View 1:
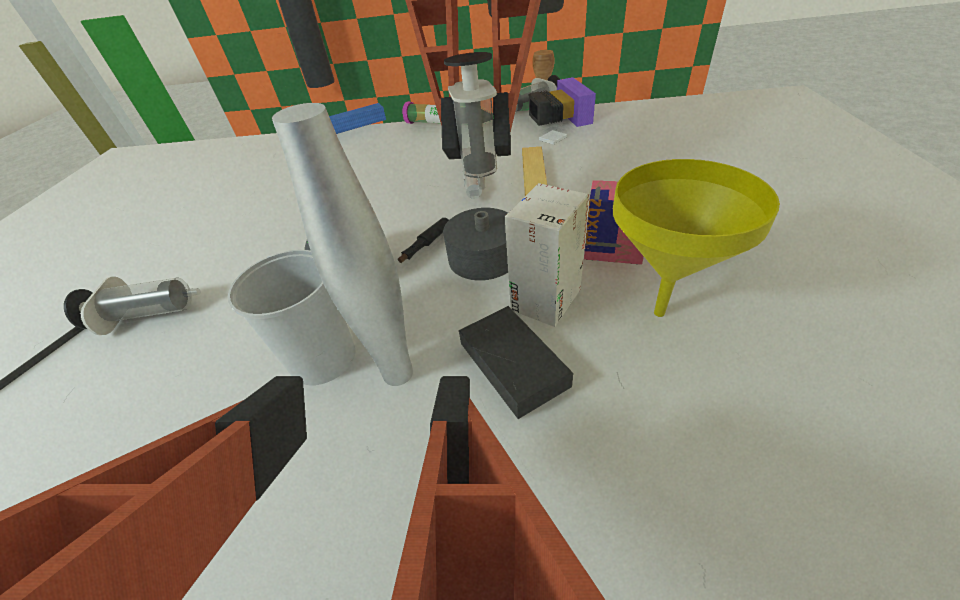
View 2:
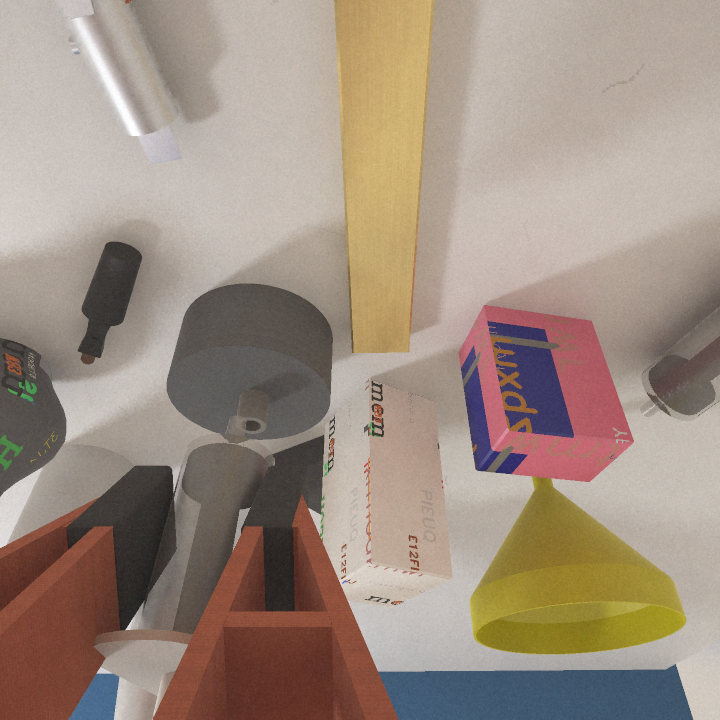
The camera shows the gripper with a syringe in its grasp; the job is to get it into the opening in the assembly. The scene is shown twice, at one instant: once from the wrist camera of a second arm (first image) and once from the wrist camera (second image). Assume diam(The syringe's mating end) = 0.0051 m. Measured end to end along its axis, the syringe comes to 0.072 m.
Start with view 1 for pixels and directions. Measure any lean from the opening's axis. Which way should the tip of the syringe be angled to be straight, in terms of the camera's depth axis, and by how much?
Away from the camera, 4°
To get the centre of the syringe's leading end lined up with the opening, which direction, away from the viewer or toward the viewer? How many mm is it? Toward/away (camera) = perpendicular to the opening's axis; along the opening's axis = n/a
16.2 mm toward
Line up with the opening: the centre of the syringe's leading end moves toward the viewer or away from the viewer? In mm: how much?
16.2 mm toward
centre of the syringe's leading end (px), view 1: (482, 188)
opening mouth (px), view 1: (481, 214)
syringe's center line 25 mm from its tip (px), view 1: (477, 148)
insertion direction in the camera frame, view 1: [0.10, 0.72, 0.68]
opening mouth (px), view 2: (250, 425)
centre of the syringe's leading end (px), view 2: (238, 420)
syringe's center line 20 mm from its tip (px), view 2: (223, 492)
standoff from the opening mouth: 8.9 mm
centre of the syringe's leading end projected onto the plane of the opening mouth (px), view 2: (242, 391)
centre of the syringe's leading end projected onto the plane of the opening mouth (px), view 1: (483, 200)
